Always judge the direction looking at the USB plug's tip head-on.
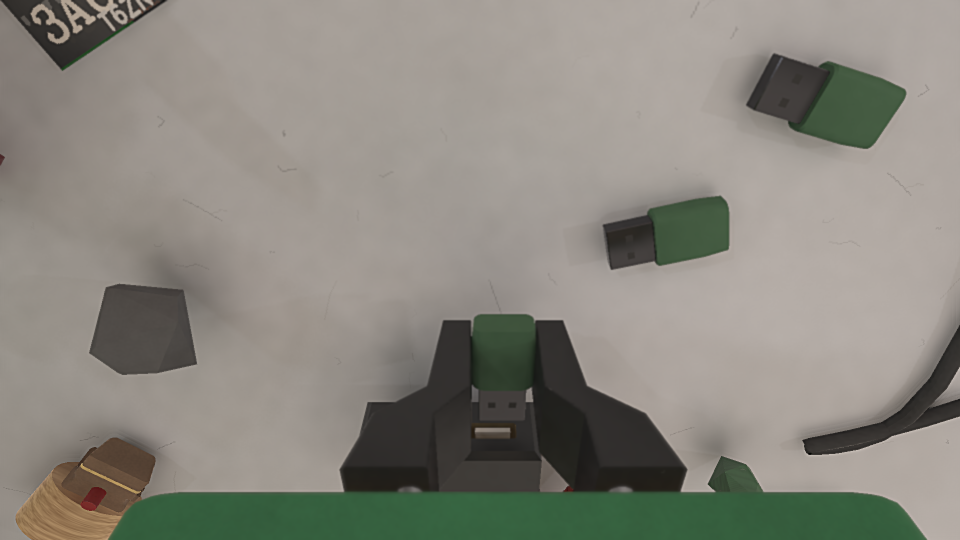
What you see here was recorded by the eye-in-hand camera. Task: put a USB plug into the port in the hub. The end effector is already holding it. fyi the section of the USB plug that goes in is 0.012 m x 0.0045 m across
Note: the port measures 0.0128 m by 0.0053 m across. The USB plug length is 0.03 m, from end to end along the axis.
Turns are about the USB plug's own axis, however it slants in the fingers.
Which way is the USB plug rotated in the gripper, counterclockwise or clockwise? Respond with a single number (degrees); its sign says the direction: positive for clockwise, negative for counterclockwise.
0
